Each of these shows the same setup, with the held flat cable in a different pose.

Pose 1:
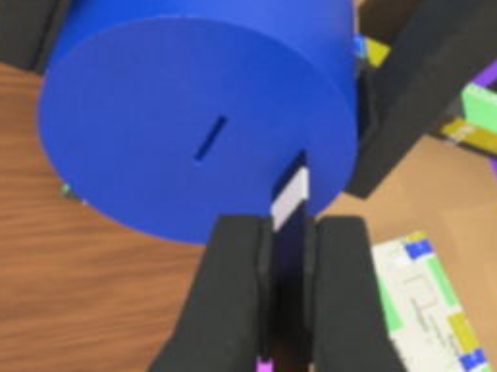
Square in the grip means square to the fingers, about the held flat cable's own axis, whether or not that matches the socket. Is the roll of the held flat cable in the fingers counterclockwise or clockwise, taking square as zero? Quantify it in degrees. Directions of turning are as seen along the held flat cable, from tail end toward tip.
clockwise, 29°
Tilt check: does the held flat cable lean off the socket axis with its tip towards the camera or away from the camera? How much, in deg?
towards, 1°
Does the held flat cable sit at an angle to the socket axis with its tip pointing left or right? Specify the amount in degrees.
left, 2°
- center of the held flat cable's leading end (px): [288, 169]

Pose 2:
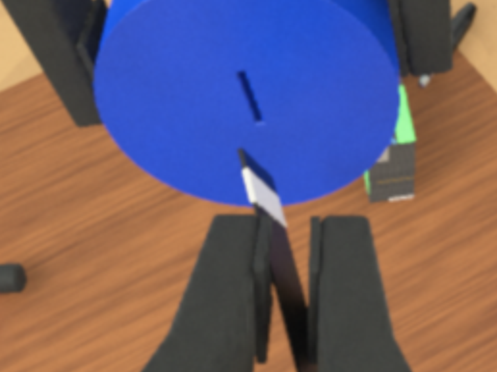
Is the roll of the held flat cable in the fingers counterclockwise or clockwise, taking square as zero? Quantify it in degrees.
counterclockwise, 25°
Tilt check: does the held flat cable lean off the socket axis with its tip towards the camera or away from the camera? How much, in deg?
towards, 6°
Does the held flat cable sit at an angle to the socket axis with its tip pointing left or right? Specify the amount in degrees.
left, 16°
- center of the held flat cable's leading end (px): [255, 163]

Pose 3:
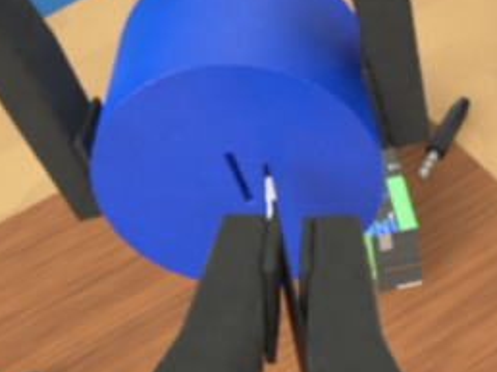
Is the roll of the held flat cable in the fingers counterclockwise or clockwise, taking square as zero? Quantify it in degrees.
counterclockwise, 1°
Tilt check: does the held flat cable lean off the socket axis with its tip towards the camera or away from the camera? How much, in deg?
away, 8°
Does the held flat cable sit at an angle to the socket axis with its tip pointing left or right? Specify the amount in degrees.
left, 8°
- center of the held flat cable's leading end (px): [266, 191]

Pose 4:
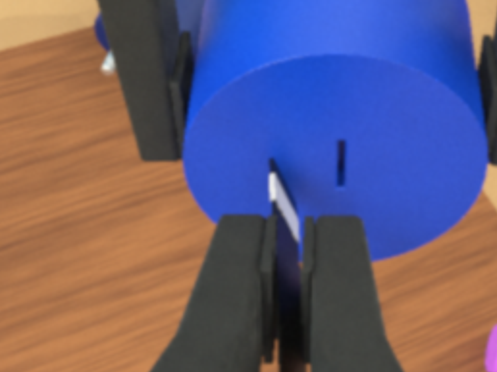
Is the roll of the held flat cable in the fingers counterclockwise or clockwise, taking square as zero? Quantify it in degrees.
counterclockwise, 19°
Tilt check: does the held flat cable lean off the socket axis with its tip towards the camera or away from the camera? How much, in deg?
away, 8°
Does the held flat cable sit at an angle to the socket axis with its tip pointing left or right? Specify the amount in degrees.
left, 4°
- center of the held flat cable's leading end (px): [283, 181]

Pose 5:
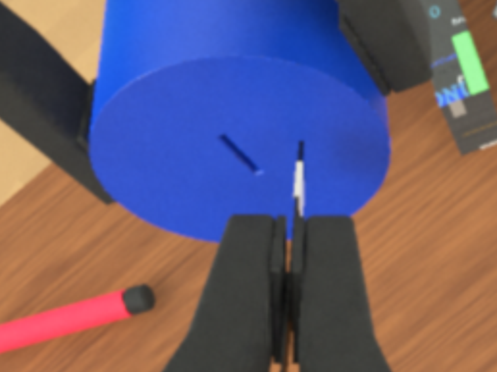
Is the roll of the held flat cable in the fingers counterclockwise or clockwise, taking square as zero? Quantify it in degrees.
0°
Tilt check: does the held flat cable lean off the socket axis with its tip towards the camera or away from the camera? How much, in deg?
towards, 4°
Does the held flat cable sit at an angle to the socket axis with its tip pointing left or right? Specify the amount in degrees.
right, 5°
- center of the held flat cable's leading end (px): [302, 160]

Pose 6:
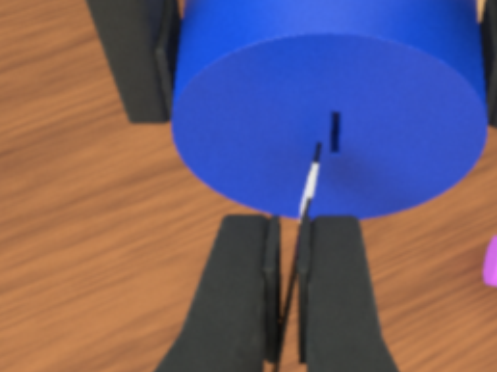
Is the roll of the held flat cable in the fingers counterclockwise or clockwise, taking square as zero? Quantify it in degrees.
clockwise, 10°
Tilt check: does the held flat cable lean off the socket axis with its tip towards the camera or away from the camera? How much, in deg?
0°
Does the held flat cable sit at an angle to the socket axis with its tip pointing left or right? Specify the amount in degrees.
right, 8°
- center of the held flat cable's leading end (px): [314, 160]

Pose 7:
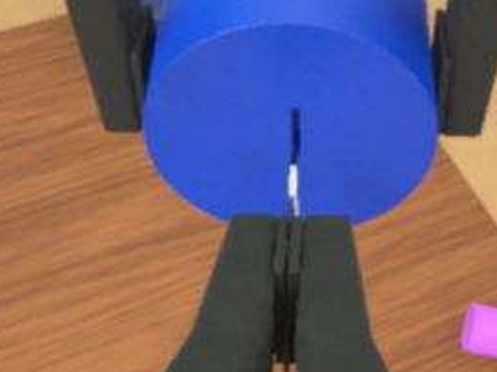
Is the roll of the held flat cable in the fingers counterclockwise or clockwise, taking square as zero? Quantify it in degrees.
0°
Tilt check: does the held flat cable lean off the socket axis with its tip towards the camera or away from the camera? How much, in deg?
0°
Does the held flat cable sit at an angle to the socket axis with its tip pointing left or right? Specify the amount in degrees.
0°
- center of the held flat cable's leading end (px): [295, 170]

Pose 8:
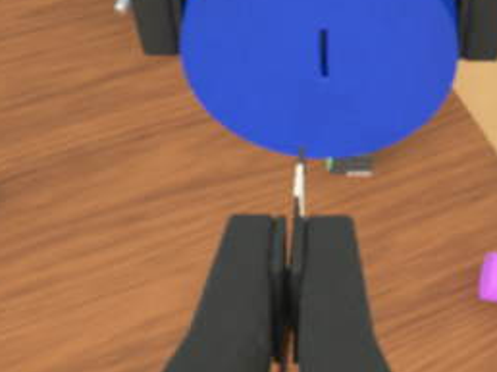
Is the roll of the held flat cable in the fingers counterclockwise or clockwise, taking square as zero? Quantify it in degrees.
0°
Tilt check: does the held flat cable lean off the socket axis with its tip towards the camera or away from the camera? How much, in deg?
towards, 1°
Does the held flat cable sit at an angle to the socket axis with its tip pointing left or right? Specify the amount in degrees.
right, 2°
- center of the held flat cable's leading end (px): [302, 167]
